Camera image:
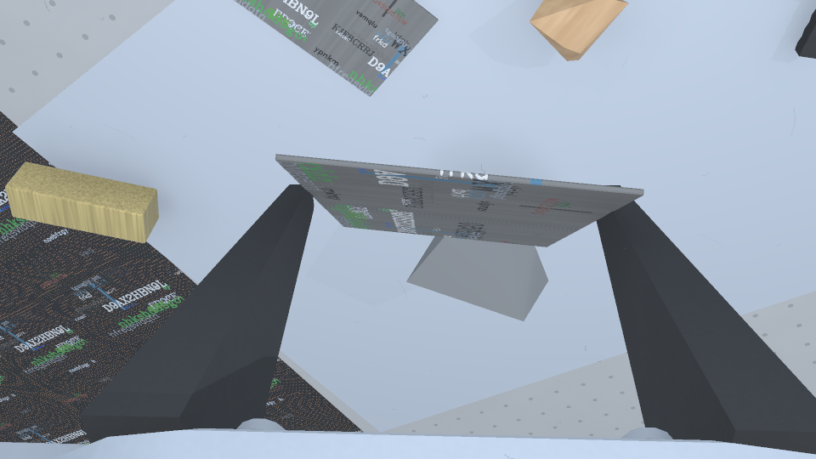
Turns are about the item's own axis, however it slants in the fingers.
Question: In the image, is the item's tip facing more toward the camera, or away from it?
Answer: Away
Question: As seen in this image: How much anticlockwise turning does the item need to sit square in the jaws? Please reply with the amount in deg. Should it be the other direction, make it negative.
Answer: 5
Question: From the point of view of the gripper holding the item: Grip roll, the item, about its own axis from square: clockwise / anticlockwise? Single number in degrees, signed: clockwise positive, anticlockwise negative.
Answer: 5
